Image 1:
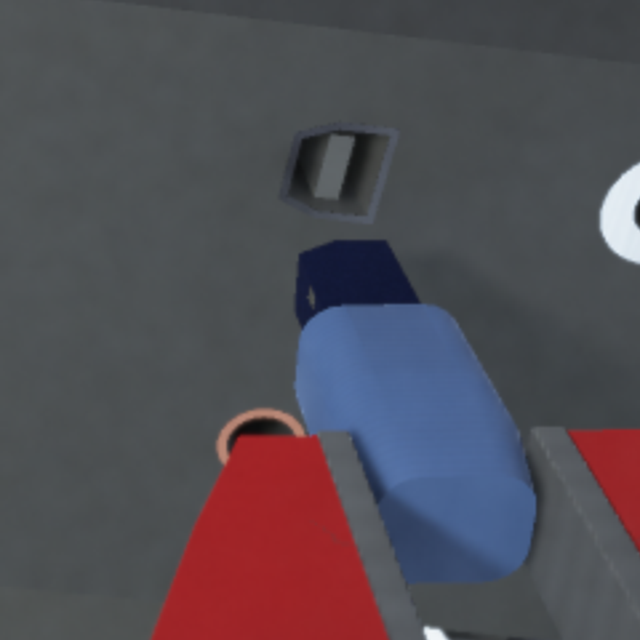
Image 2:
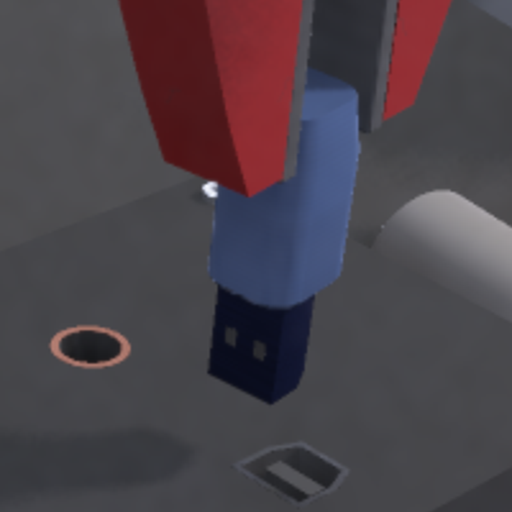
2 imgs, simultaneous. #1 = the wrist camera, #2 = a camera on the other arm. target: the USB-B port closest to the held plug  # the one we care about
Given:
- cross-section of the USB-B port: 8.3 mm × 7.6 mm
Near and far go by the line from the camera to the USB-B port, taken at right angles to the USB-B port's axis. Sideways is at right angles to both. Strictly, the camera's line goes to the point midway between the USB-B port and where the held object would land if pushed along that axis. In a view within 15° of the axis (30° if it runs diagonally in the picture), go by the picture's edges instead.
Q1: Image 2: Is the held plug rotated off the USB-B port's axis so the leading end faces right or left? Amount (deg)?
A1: 2° left
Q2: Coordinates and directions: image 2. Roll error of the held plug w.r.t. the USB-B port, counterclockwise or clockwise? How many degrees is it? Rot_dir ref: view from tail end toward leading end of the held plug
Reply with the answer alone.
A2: 8° counterclockwise
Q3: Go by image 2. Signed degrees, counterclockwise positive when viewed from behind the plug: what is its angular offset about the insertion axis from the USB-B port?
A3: +8
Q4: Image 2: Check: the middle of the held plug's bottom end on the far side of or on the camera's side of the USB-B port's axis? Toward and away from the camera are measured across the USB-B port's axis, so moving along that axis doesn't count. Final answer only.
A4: Far side
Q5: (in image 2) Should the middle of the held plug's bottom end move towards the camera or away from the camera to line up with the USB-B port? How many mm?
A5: 4.2 mm towards
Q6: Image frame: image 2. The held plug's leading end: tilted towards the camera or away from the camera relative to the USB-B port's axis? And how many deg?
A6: 2° away
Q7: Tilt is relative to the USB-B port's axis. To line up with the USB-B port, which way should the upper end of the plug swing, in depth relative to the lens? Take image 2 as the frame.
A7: Away from the lens
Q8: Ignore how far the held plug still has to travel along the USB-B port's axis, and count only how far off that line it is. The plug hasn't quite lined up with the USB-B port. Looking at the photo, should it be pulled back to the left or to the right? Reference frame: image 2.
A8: It should be pulled back to the right.
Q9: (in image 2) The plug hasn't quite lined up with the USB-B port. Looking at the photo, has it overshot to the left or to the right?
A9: It has overshot to the left.
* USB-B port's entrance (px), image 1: (336, 171)
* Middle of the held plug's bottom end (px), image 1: (338, 279)
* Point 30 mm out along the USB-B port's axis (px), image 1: (431, 377)
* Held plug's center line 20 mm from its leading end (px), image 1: (402, 420)
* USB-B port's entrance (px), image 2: (295, 471)
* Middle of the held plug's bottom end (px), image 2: (260, 377)
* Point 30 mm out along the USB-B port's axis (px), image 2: (324, 207)
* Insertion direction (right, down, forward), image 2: [-0.08, 0.82, 0.57]
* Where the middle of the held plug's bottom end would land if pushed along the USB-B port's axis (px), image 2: (253, 444)
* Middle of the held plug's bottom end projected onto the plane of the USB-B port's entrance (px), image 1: (318, 230)
